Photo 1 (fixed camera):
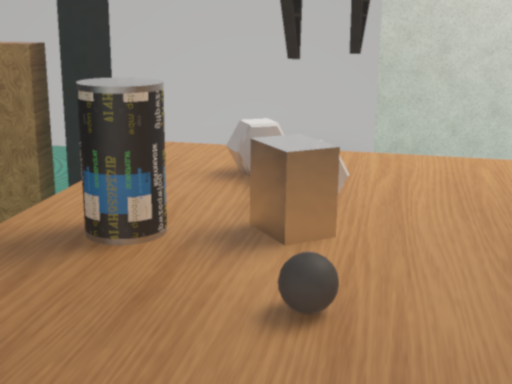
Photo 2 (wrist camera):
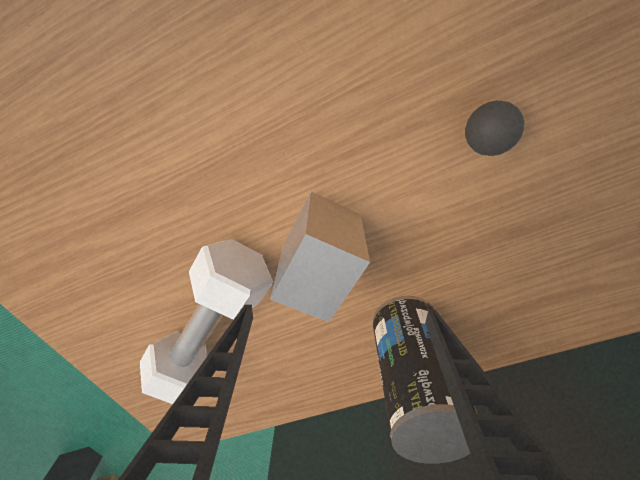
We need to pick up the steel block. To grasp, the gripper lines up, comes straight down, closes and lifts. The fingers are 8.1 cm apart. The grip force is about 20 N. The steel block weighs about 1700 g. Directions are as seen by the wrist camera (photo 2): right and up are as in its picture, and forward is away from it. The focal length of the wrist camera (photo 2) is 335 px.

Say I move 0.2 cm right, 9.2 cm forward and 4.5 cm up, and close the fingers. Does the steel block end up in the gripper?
No

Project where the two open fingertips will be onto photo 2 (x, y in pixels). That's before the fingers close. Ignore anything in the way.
(280, 223) and (390, 226)

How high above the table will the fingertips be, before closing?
4.2 cm
